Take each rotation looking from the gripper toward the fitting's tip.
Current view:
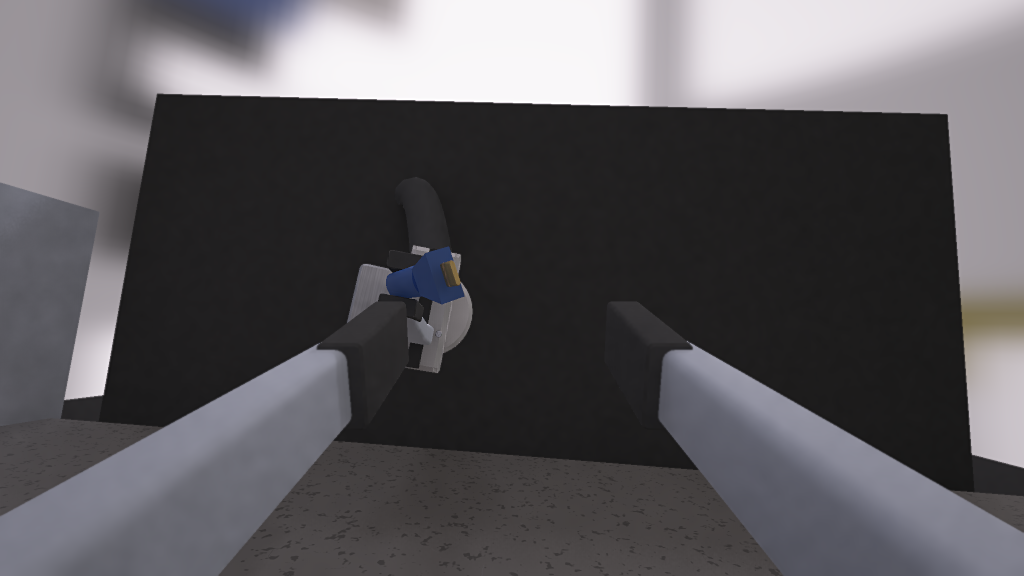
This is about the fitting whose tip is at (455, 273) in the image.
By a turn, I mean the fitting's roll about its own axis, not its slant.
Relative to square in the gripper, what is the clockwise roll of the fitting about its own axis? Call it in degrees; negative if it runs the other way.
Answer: 30.6
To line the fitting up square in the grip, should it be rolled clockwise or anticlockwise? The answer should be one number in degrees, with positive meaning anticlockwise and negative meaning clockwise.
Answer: 30.6
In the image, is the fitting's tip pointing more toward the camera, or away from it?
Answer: toward
